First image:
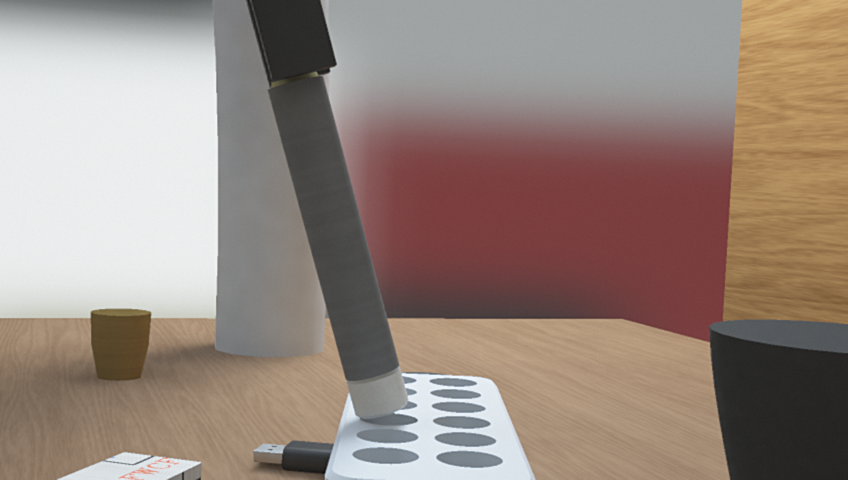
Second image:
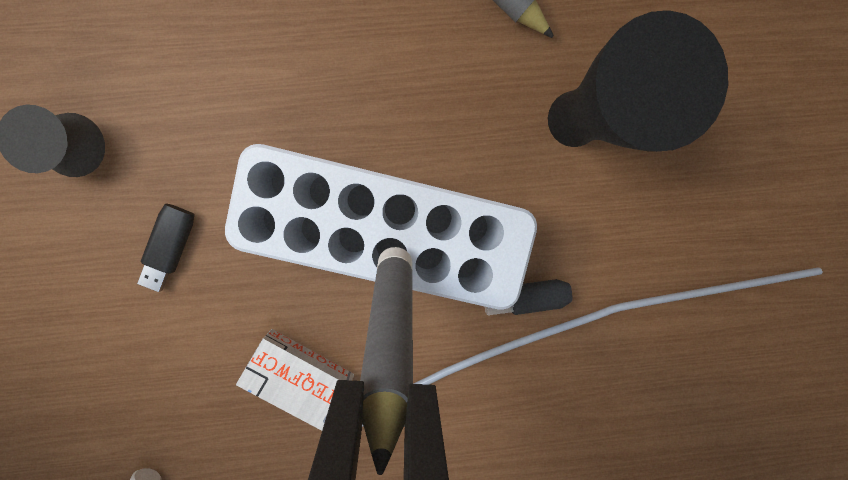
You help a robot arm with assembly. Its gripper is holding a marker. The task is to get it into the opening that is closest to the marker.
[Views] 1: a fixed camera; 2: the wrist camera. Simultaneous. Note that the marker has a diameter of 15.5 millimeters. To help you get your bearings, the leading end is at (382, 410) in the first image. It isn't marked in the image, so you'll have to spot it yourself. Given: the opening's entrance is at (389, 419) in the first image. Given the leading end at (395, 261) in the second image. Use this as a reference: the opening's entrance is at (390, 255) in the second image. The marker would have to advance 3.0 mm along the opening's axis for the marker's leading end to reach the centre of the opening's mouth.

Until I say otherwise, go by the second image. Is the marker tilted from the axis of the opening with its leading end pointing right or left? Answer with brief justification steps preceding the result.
Leading end at (395, 261)
50 mm back along its center line: (390, 322)
If it were straight, that would be at (394, 282)
The difference has a component of 4.0 px left
At about 2.85 px/mm, that's 4.0 / 2.85 = 1.4 mm
Its back end leans asin(1.4 / 50) = 2° that way, so its leading end points right
Final answer: Right

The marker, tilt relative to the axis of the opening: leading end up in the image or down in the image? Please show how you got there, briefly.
Leading end at (395, 261)
50 mm back along its center line: (390, 322)
If it were straight, that would be at (394, 282)
The difference has a component of 41.2 px down in the image
At about 2.78 px/mm, that's 41.2 / 2.78 = 14.8 mm
Its back end leans asin(14.8 / 50) = 17° that way, so its leading end points up in the image
Final answer: Up

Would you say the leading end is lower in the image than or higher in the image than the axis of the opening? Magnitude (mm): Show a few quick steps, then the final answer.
Leading end at (395, 261), opening at (390, 255)
Gap along the axis ≈ 3.0 mm
Pushed straight in, it lands at (395, 260)
Its miss has a component of 5.3 px down in the image
Scale that way ≈ 2.15 px/mm
Offset = 5.3 / 2.15 = 2.5 mm
Final answer: Lower, 2.5 mm
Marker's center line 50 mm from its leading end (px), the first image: (336, 237)
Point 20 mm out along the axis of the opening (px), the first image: (392, 348)
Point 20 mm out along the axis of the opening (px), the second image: (389, 262)
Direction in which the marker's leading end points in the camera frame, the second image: [-0.03, -0.40, 0.92]
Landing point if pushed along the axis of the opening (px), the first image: (382, 421)
